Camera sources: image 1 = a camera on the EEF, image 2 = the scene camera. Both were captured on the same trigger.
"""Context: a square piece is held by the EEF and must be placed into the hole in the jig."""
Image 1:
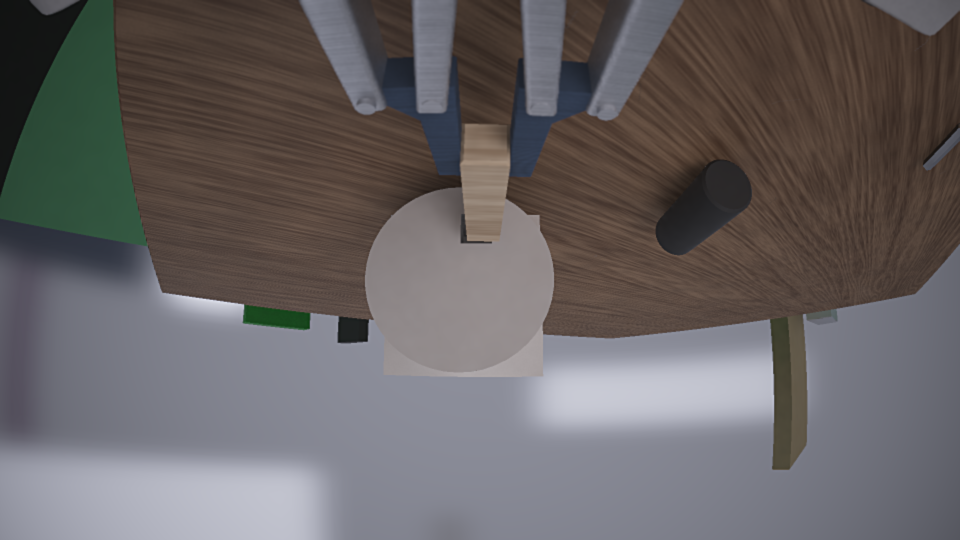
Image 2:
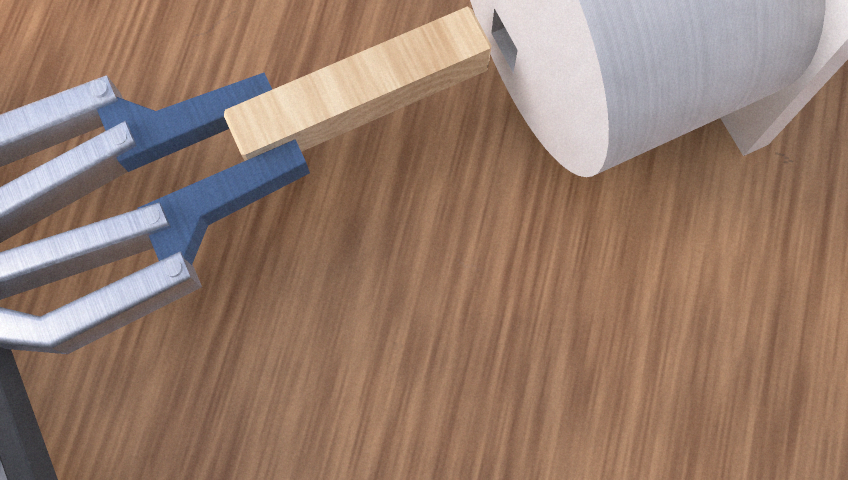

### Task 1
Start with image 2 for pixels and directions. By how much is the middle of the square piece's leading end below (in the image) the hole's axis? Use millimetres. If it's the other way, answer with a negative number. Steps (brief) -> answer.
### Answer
Tip at (480, 37), hole at (504, 41)
Gap along the axis ≈ 5.7 mm
Pushed straight in, it lands at (498, 29)
Its miss has a component of 12.6 px toward the top of the picture
Scale that way ≈ 3.65 px/mm
Offset = 12.6 / 3.65 = 3.5 mm
=> -3.5
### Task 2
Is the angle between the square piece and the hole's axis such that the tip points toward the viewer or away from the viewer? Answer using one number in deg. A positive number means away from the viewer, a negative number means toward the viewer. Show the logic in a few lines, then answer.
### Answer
If it were straight, the square piece would be seen about 76° from end-on
It's seen about 76° from end-on
Its tail end leans 76 - 76 = 0°
=> 0
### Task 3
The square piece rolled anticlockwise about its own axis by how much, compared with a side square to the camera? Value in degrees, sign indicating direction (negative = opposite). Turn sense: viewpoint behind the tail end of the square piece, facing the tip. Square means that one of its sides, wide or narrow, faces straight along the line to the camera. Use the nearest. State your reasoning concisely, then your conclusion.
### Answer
Across its tip, its midline runs from (471, 20) to (490, 55)
Square to the camera, that would run from (472, 17) to (488, 58)
So it's rolled about 24° anticlockwise
=> 24
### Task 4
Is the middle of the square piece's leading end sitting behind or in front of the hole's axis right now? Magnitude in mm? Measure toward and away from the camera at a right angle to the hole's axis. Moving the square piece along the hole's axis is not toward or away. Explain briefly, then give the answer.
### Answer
Image 2: tip at (480, 37), hole at (504, 41)
Image 1: tip at (483, 226), hole at (476, 228)
Let g be the gap along the axis, d the offset away from image 2's camera, and s the offset downward in image 2
s ≈ -3.4 mm
In image 2 it looks 5.6 mm out along the axis: 0.96 g + 0.27 d = 5.6
In image 1 it looks 0.8 mm out along the axis: 0.32 g + 0.85 d + 0.42 s = 0.8
Solving: g = 5.7 mm, d = 0.5 mm
=> behind, 0.5 mm
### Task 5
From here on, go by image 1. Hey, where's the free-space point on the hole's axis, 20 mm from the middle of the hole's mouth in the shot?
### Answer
(475, 212)
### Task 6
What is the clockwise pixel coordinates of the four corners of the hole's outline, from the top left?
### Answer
(460, 214), (491, 214), (491, 243), (460, 243)
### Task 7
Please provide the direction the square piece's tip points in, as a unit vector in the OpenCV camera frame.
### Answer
[0.00, 0.23, 0.97]
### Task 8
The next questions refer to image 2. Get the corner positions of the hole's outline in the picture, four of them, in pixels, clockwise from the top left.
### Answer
(494, 8), (517, 50), (513, 73), (491, 33)
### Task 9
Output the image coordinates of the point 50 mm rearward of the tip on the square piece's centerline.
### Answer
(314, 109)
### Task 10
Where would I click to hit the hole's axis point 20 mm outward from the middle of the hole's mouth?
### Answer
(439, 69)
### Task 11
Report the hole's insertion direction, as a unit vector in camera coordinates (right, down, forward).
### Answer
[0.90, -0.41, 0.11]
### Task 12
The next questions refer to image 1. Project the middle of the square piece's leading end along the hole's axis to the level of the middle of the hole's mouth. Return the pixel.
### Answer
(483, 230)
